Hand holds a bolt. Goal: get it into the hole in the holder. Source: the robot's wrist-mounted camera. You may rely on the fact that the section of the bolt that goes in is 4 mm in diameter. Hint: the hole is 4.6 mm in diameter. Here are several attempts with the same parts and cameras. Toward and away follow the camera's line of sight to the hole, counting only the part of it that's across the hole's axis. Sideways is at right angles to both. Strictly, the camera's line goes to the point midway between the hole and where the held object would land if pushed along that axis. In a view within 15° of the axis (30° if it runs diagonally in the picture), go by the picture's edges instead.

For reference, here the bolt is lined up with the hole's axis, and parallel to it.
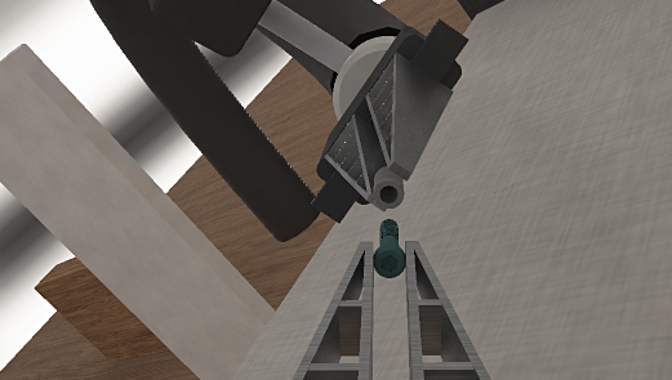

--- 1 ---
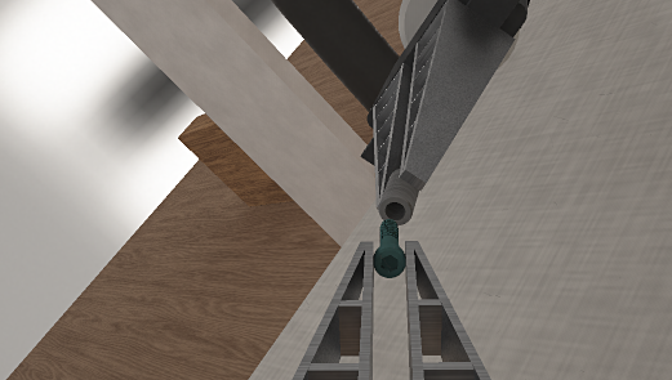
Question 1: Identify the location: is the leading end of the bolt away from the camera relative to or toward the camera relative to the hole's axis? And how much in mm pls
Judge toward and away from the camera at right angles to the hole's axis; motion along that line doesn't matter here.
1.0 mm away
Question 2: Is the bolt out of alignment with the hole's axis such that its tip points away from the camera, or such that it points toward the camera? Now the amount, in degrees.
13.7° away
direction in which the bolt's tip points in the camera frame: [0.01, -0.20, 0.98]

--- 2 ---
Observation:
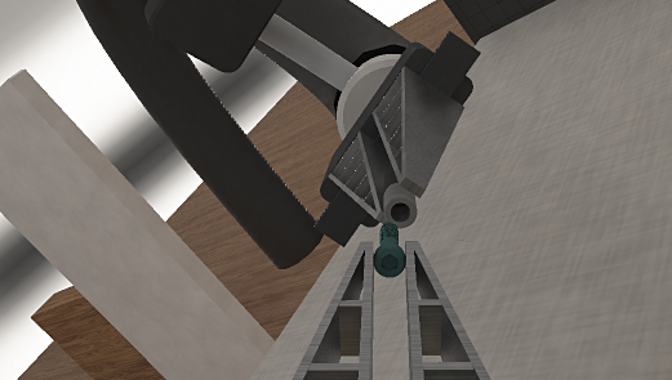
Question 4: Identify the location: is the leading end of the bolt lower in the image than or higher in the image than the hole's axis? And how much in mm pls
1.3 mm lower
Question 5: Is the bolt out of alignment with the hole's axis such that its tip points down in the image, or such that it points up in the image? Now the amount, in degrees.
0.0°
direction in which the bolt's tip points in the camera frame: [0.01, -0.17, 0.99]

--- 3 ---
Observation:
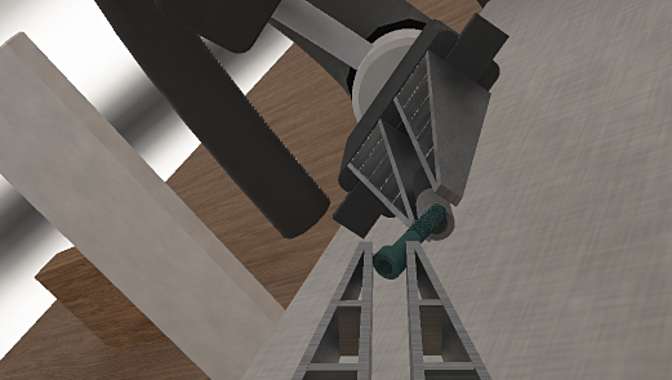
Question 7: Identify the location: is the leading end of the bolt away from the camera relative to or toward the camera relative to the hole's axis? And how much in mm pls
3.1 mm toward
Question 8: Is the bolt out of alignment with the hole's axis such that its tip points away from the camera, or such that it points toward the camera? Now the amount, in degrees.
7.9° toward
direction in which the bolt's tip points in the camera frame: [0.52, -0.41, 0.75]

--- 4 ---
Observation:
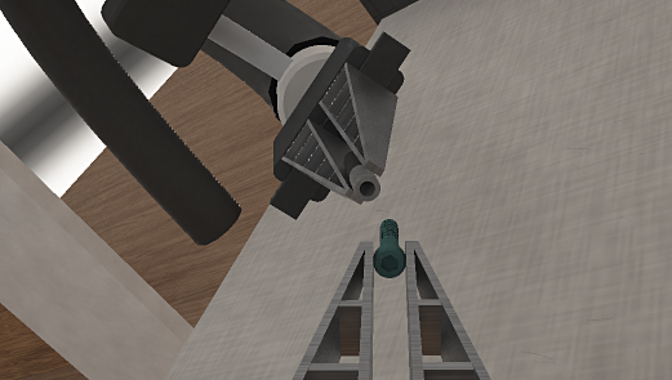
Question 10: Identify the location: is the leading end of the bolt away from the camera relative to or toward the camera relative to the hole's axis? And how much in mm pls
6.5 mm toward
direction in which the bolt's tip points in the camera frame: [0.01, -0.20, 0.98]

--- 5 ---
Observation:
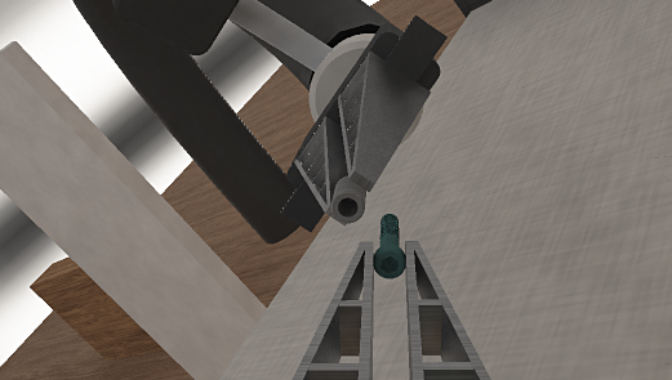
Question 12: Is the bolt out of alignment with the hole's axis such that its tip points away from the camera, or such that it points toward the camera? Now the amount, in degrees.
3.8° toward
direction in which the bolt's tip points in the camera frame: [0.02, -0.27, 0.96]

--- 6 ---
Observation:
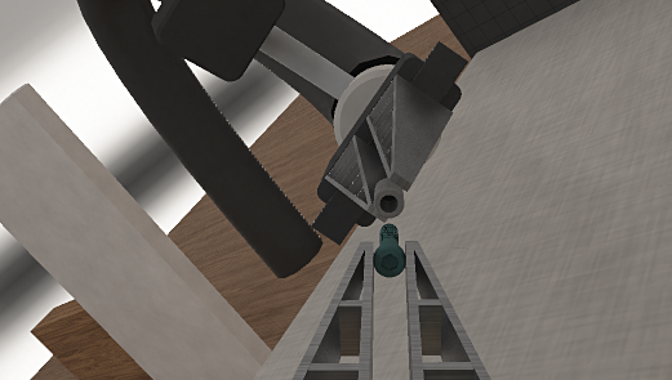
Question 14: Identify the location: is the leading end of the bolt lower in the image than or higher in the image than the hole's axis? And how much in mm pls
0.1 mm lower
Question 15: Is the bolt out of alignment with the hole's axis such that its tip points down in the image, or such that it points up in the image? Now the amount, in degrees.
0.1° up
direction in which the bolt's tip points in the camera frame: [0.01, -0.15, 0.99]

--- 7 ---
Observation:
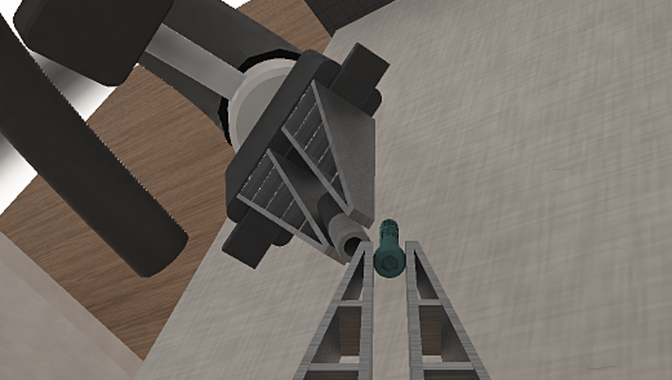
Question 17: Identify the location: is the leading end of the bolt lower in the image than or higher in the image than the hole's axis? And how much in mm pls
5.4 mm higher
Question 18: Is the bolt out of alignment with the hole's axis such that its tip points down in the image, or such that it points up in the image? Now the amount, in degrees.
1.0° up
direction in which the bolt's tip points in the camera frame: [0.01, -0.20, 0.98]
